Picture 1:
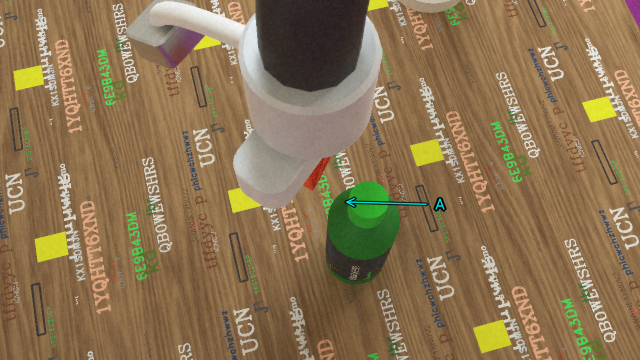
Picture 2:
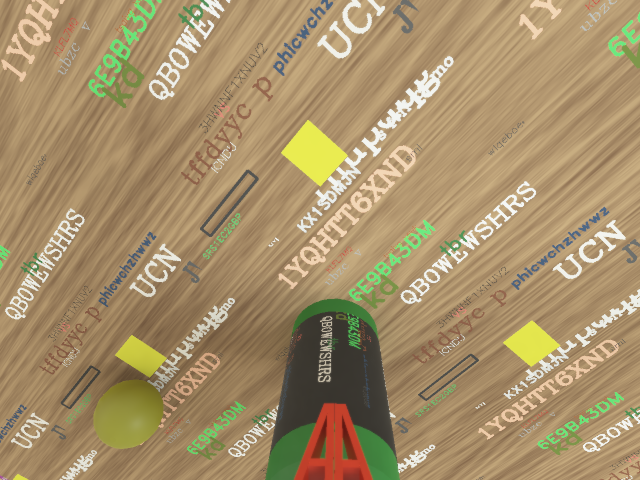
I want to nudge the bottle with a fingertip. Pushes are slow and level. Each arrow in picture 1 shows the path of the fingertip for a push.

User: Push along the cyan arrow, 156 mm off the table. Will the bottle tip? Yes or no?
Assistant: Yes
